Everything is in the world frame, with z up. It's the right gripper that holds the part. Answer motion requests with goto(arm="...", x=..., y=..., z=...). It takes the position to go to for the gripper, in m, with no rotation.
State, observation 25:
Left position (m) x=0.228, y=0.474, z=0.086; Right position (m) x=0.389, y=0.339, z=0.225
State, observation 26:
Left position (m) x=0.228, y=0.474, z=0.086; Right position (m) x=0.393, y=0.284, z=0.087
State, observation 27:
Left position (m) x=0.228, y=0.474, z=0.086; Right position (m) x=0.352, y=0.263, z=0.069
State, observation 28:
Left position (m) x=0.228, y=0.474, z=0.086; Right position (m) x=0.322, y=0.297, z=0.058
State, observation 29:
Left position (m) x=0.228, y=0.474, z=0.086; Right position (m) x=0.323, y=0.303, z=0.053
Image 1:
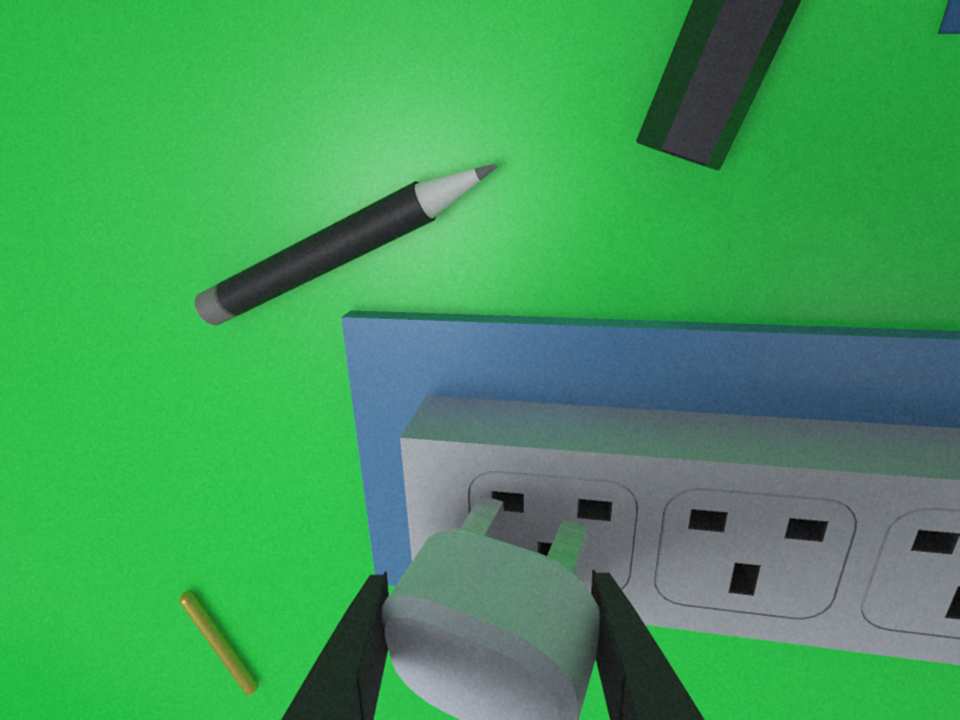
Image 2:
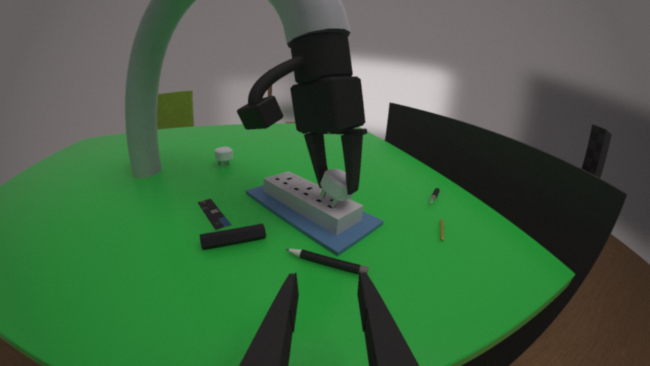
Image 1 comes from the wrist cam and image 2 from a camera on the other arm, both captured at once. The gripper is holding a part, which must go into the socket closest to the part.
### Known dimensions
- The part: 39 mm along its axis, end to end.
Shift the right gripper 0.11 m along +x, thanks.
goto(arm="right", x=0.433, y=0.303, z=0.053)
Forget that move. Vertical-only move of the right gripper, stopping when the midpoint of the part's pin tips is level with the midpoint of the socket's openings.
goto(arm="right", x=0.323, y=0.303, z=0.050)
